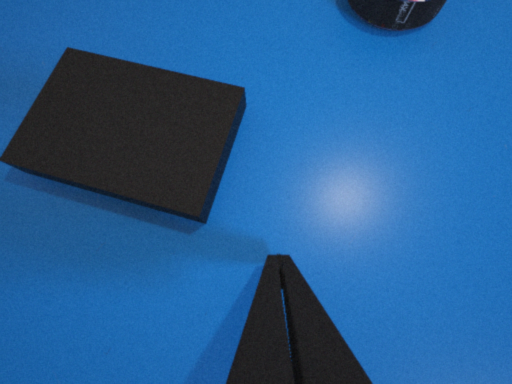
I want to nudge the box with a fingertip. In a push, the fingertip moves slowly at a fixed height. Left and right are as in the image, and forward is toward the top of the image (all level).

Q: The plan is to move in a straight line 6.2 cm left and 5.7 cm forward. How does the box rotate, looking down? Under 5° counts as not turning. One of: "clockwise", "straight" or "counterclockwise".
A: straight

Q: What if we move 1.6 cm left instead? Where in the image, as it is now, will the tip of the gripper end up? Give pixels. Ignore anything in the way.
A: (253, 263)

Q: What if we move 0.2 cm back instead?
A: (278, 267)

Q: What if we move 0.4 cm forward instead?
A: (278, 256)

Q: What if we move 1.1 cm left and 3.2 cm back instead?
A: (261, 318)

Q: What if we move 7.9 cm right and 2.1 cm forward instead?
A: (400, 229)
